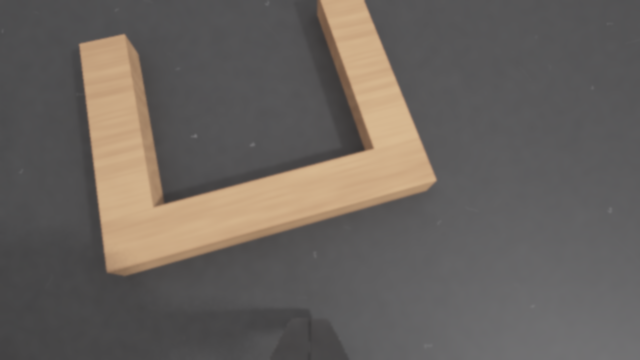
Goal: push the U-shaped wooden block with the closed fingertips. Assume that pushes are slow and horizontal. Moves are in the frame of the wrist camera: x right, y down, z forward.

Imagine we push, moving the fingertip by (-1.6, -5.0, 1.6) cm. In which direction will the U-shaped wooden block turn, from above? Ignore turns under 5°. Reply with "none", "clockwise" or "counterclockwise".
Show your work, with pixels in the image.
The push goes from (309, 323) to (269, 179).
In the image, it goes mostly up.
The center of mass is at (258, 142).
The push's line passes through the center of mass.
Pushing up, through the center of mass, slides it with almost no turn.
Answer: none

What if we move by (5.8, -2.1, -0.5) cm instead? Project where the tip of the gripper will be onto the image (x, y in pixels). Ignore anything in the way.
(482, 265)

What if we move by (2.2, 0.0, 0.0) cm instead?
(374, 323)

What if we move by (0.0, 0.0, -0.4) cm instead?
(309, 327)
